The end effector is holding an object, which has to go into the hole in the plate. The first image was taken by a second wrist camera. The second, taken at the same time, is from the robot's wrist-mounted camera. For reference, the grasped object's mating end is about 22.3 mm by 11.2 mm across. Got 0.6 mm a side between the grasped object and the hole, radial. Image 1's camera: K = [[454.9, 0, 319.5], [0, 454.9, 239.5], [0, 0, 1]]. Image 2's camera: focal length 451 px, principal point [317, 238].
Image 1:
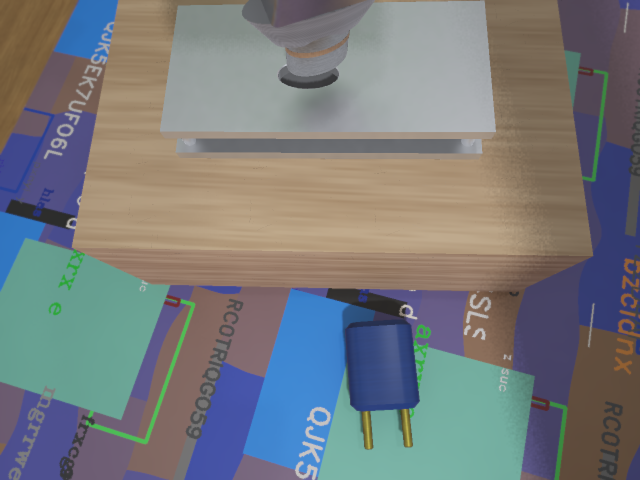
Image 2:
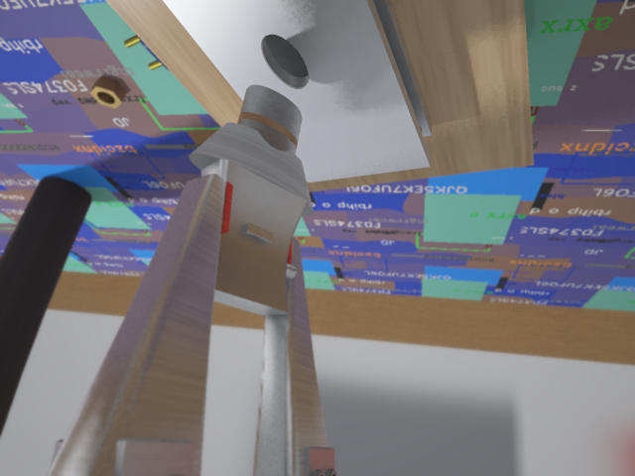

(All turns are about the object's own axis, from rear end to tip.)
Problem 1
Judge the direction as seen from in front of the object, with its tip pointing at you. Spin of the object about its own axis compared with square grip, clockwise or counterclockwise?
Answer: Clockwise

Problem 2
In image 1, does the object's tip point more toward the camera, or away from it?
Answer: Away

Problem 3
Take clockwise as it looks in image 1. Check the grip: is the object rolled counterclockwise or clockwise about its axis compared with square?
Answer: Counterclockwise

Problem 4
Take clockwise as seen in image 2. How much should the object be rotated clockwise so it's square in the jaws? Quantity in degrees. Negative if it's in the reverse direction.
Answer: 21
